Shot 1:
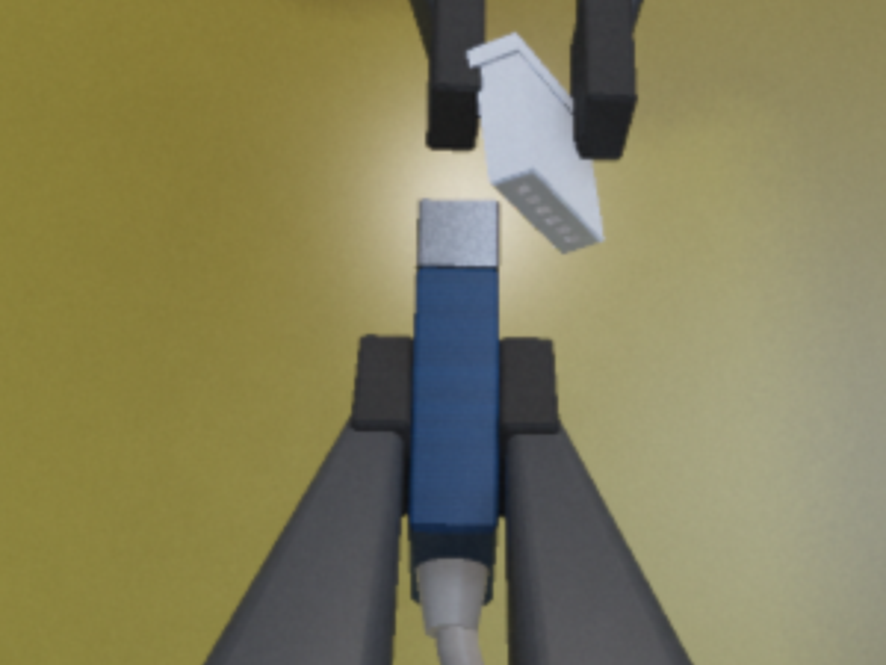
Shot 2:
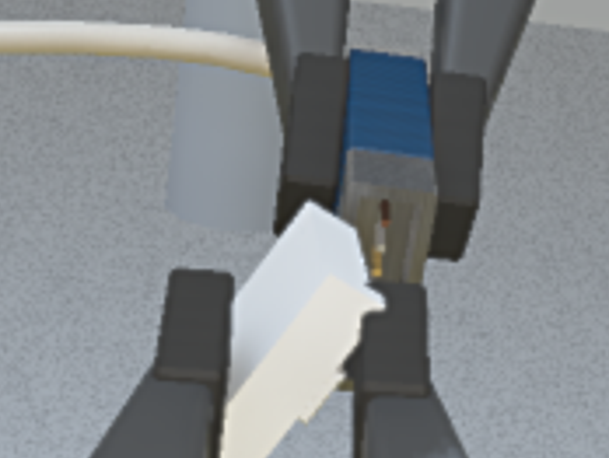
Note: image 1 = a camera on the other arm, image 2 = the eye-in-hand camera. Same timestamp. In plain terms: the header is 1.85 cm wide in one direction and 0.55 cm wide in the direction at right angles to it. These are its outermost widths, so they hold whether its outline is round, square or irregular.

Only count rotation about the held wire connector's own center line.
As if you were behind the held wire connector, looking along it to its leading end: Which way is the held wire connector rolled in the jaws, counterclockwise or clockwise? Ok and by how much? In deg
Clockwise, 32 deg
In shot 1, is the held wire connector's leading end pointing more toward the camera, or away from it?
Toward
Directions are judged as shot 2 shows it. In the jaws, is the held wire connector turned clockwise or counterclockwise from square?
Clockwise
